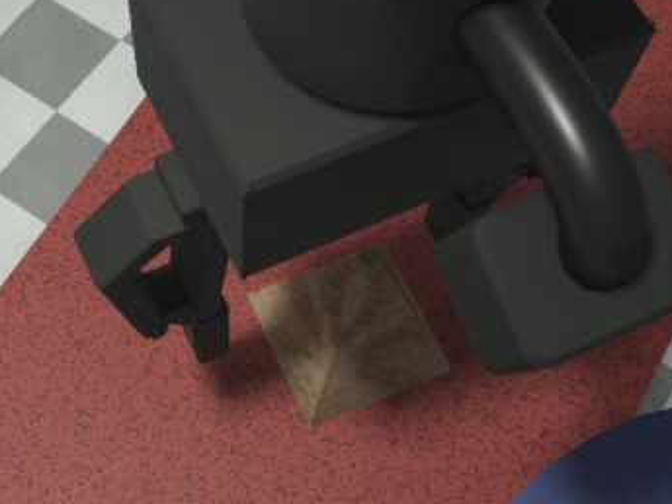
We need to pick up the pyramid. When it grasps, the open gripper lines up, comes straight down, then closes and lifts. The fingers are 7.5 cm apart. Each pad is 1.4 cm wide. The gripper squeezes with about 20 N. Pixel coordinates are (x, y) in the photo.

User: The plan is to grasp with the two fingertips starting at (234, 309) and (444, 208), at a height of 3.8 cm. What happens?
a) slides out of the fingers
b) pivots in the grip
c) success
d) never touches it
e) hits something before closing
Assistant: c
